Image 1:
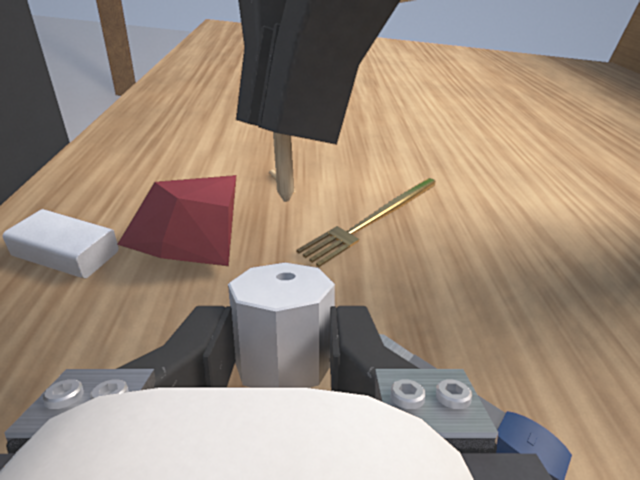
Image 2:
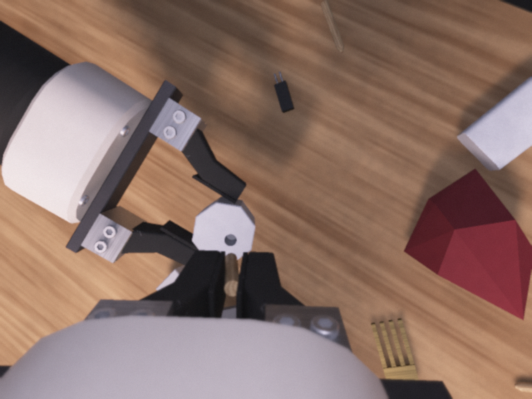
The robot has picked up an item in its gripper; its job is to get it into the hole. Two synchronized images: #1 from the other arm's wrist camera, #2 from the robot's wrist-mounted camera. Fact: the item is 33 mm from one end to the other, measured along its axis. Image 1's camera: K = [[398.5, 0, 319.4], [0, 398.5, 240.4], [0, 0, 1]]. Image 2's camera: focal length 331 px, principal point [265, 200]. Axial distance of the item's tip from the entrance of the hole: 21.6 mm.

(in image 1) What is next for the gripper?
Tilt the item's back end 3° to the near side, pivoting on its tip. Shift the item 1 mm left and 2 mm to the near side. Then guide it straight in.
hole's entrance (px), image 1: [285, 276]
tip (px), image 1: [286, 201]
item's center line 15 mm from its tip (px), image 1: [282, 144]
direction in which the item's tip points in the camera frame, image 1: [0.04, 0.96, 0.28]
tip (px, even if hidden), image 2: [230, 256]
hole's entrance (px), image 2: [230, 240]
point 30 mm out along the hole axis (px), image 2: [226, 259]
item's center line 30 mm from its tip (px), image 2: [232, 284]
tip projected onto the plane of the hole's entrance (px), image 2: [233, 243]
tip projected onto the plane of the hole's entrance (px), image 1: [288, 273]
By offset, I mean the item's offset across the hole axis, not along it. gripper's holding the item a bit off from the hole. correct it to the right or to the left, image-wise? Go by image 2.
to the left
